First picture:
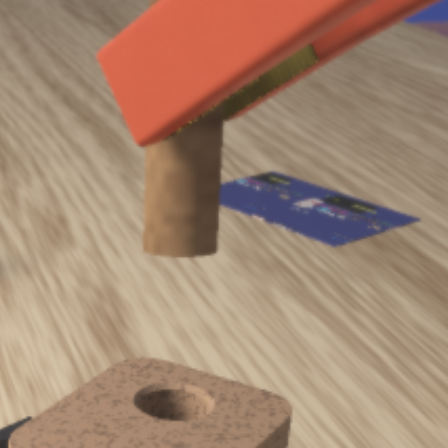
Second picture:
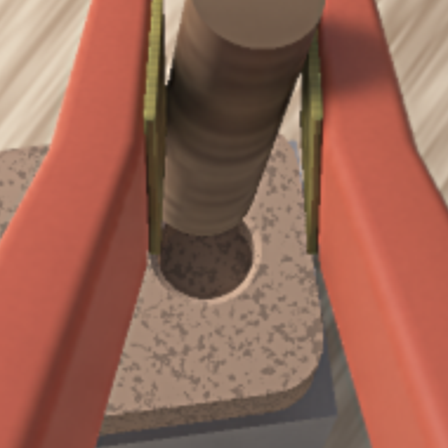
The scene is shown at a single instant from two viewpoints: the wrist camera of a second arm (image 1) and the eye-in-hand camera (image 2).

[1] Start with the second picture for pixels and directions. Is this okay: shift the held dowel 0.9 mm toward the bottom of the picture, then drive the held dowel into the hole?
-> Not yet. Swing the held dowel's back end 7 degrees to the left and 8 degrees toward the bottom of the picture, pivoting on its lower end. Then make that move, and slide it straight in.
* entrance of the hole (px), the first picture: (174, 401)
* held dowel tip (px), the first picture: (180, 250)
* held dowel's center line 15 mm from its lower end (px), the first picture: (183, 158)
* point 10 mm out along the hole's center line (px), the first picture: (177, 351)
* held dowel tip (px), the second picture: (201, 185)
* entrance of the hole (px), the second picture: (205, 249)
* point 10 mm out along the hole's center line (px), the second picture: (204, 231)
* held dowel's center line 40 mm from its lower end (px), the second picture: (249, 16)
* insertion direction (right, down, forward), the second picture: [0.00, 0.33, 0.94]
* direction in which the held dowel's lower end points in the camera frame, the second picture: [-0.13, 0.45, 0.88]
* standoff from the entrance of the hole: 28.3 mm
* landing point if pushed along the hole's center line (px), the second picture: (205, 242)
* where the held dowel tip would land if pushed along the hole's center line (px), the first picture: (169, 399)
